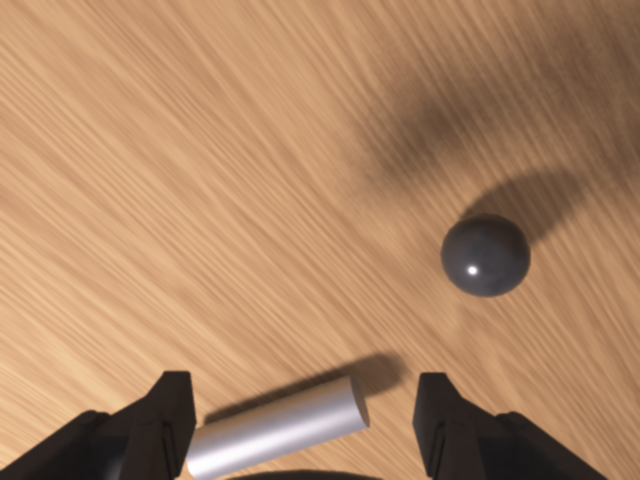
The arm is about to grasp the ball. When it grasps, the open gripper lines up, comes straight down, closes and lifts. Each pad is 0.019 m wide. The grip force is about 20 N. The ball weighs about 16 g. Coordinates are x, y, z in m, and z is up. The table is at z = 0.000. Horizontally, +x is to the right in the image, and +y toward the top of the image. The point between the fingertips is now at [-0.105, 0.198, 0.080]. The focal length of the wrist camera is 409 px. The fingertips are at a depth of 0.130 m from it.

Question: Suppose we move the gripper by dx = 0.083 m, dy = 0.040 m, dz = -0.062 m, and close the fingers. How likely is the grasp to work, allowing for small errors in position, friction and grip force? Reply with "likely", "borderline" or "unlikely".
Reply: borderline
